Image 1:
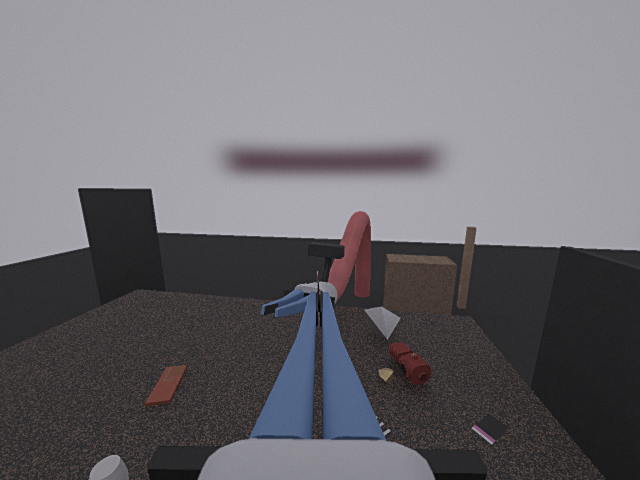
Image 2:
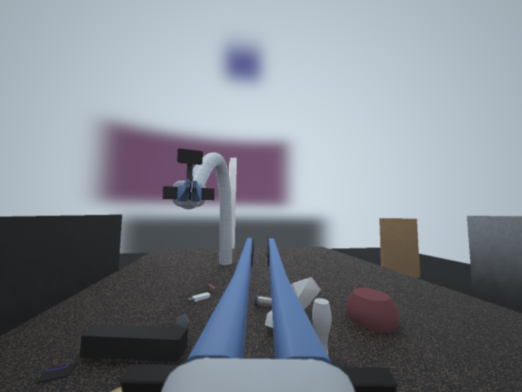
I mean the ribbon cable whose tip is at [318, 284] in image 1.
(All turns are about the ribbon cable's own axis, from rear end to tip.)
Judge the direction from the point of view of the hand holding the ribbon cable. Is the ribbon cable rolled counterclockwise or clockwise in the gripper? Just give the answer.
Counterclockwise

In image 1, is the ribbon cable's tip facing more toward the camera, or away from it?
Away
